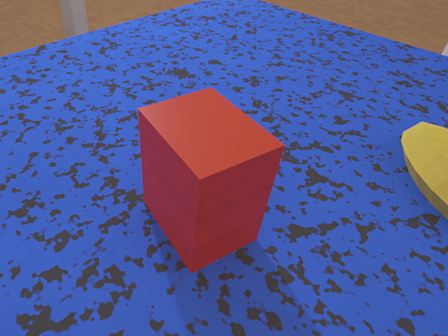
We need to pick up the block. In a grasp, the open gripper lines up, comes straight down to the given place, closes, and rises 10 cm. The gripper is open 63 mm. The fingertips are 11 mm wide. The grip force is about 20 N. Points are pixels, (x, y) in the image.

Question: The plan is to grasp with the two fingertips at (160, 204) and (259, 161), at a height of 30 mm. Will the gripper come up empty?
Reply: No.
